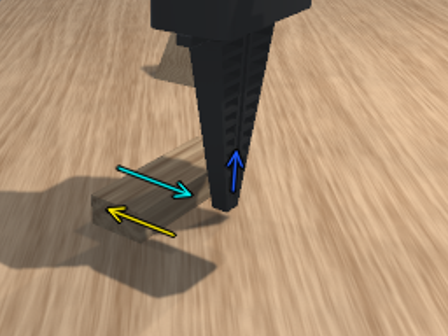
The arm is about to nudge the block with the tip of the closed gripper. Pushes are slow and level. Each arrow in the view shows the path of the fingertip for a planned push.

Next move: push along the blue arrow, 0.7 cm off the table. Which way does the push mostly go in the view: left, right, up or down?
up

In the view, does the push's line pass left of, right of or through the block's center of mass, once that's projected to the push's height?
Right of it

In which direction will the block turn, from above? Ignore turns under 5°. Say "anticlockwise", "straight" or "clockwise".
anticlockwise
